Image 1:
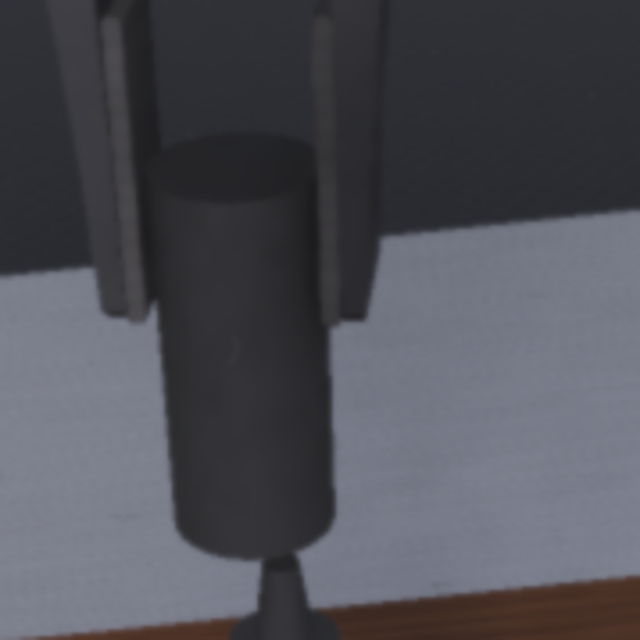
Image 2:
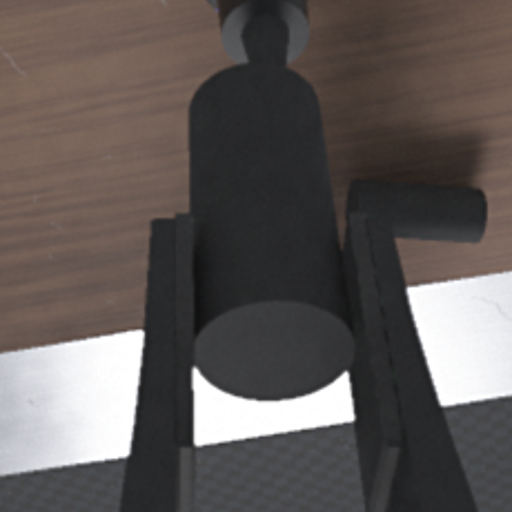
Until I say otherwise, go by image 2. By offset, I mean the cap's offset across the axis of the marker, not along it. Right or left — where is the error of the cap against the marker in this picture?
Left
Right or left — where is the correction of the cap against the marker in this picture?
Right
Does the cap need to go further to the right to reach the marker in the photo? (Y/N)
Y
